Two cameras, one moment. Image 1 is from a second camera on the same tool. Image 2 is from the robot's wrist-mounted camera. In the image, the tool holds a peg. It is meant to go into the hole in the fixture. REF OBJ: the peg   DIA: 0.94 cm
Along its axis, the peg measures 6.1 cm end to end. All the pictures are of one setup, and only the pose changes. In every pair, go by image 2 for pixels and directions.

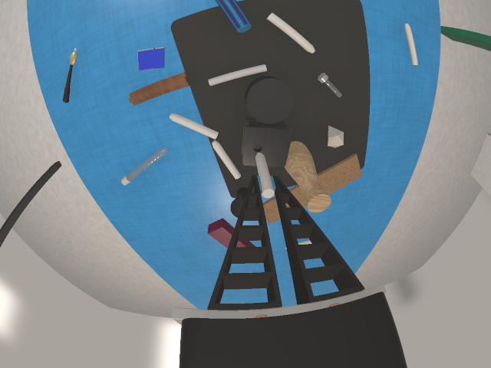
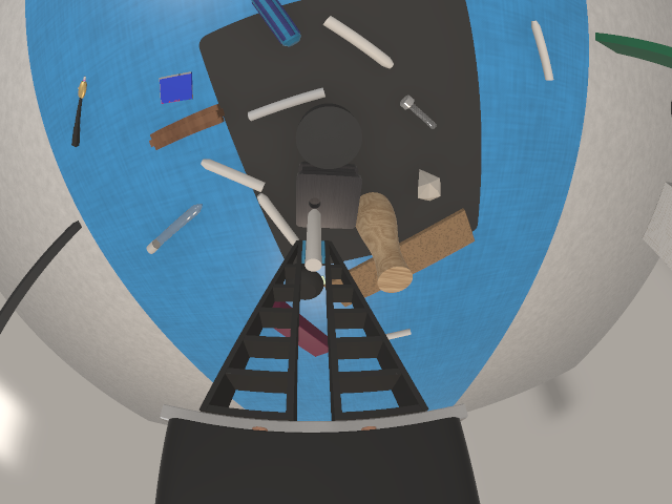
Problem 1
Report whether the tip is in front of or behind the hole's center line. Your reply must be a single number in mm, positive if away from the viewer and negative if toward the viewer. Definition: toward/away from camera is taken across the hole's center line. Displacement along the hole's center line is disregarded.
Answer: 0

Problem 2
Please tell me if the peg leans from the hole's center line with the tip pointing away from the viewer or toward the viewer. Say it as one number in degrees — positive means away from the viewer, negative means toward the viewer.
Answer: 0.1

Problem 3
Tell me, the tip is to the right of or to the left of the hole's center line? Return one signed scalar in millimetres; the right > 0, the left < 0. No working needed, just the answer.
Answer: 0
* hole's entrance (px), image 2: [314, 203]
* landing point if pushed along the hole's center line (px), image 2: [314, 203]
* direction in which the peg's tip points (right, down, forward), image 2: [-0.06, -0.62, 0.79]
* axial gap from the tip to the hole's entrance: 14 mm

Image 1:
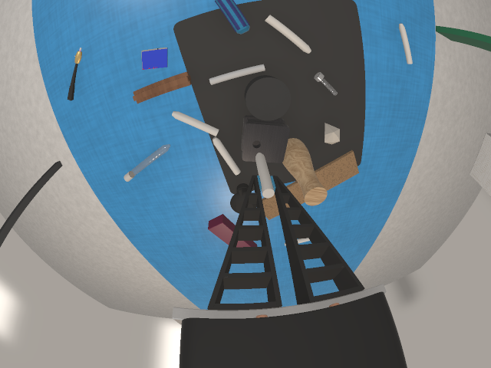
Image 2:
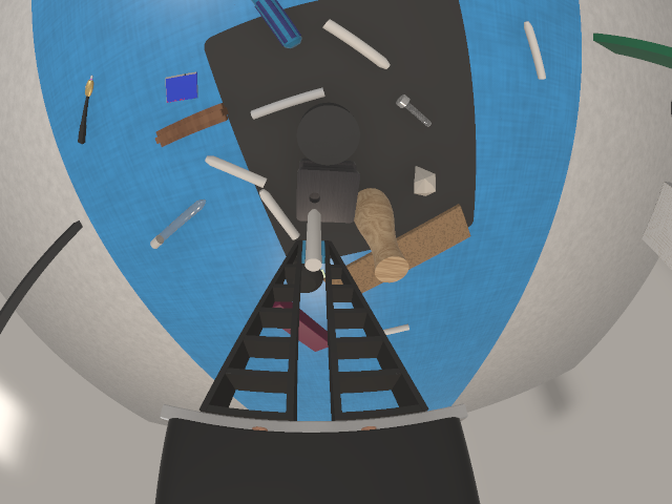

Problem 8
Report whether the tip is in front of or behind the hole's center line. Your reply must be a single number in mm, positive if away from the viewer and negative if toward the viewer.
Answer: 0

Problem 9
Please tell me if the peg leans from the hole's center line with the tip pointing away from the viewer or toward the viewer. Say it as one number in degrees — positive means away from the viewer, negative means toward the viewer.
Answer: 0.1

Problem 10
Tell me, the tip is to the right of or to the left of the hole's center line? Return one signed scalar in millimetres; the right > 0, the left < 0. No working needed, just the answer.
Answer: 0
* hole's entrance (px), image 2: [314, 197]
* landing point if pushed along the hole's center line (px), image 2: [314, 197]
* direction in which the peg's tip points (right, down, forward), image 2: [-0.06, -0.61, 0.79]
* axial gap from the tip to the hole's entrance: 25 mm

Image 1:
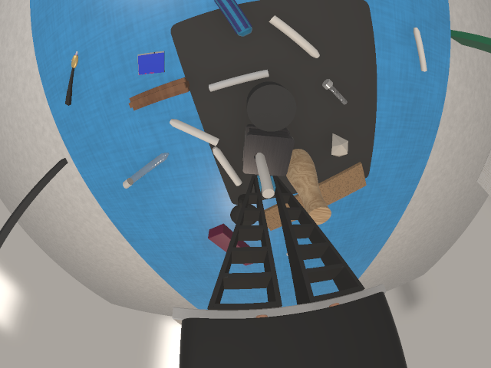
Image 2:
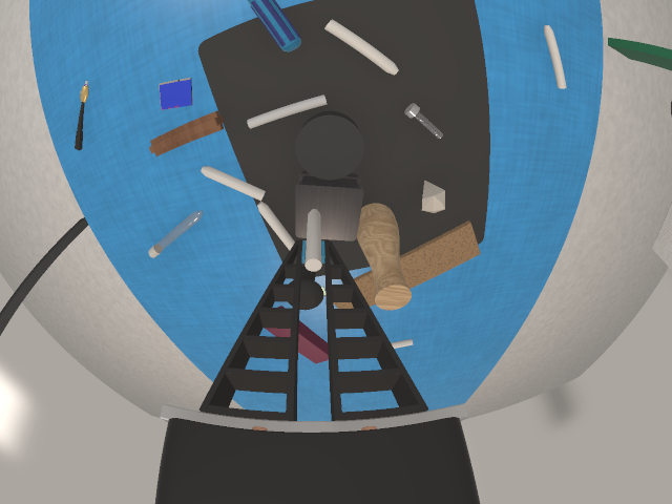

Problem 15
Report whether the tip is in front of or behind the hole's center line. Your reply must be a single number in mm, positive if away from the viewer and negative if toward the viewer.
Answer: -5
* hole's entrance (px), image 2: [314, 214]
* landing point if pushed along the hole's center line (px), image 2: [314, 208]
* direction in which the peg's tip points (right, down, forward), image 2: [-0.06, -0.62, 0.78]
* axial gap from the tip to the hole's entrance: 5 mm
